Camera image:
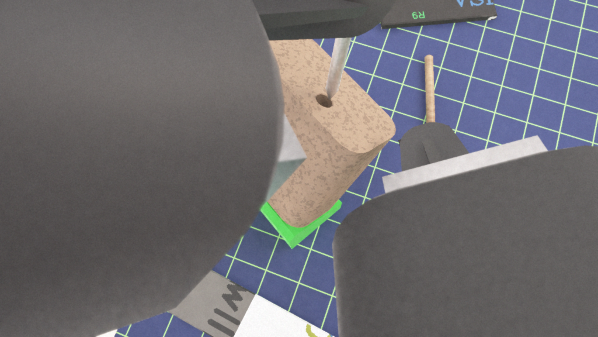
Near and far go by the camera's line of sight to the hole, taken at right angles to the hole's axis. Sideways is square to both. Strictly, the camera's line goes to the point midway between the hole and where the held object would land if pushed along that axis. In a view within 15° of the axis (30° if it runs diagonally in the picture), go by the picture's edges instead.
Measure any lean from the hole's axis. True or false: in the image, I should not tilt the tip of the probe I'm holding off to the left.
False
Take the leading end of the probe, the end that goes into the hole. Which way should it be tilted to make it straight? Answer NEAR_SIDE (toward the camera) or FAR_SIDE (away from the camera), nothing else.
NEAR_SIDE
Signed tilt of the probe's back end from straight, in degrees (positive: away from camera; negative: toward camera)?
-21°
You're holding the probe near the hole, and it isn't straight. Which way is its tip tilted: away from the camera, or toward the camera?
away
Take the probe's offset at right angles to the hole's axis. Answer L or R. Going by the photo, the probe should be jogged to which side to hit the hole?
L
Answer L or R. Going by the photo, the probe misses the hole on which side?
R
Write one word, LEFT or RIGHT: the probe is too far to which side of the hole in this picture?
RIGHT
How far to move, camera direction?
1.6 mm toward the camera.
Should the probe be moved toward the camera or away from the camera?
toward the camera
